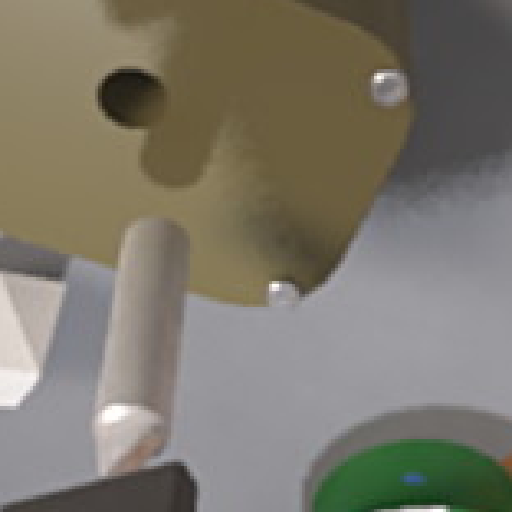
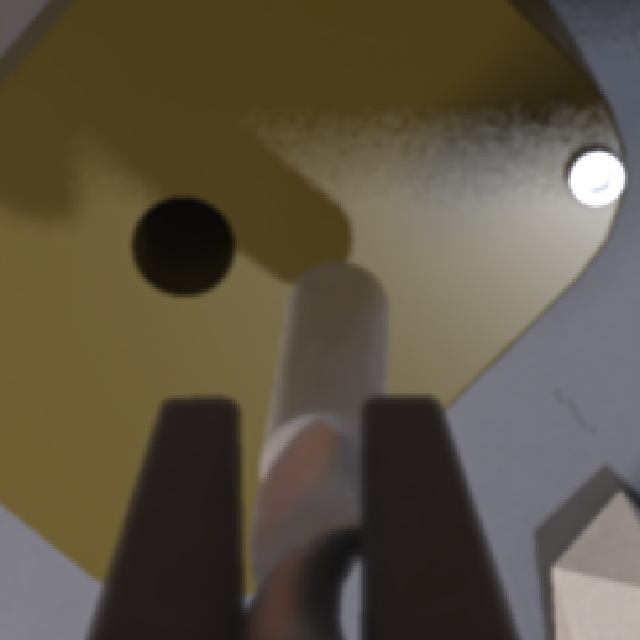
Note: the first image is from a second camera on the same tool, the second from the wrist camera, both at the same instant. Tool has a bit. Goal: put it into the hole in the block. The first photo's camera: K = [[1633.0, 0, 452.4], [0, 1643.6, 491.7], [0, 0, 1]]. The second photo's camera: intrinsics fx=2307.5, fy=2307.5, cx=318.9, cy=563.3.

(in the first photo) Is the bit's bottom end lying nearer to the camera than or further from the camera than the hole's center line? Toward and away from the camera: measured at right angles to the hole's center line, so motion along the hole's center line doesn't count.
Further
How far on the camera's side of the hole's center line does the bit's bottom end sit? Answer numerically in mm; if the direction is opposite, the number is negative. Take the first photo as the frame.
-11.8
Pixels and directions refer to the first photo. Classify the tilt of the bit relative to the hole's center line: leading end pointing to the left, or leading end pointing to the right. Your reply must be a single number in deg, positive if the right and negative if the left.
1
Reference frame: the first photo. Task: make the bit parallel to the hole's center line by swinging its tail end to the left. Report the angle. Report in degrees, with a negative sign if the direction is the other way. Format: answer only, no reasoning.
-1
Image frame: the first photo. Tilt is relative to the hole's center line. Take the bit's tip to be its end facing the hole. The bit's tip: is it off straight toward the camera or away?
Away, by 3°.
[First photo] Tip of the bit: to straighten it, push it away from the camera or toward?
Toward
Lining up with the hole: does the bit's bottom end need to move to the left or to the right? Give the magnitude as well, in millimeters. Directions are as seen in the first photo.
Left, 5.0 mm
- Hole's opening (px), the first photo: (133,98)
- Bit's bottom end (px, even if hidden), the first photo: (158,240)
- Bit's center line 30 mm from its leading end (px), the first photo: (135,403)
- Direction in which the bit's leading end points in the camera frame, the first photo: [-0.04, -0.70, 0.71]
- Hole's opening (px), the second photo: (183,247)
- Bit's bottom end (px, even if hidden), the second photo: (338,308)
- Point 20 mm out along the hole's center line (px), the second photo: (172,322)
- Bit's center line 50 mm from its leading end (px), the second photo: (313,565)
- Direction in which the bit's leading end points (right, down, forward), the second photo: [0.04, -0.41, 0.91]
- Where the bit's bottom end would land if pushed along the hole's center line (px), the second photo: (335,265)
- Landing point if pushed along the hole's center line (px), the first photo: (164,184)
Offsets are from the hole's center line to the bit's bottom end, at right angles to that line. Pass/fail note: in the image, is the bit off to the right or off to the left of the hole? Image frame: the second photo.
Off to the right
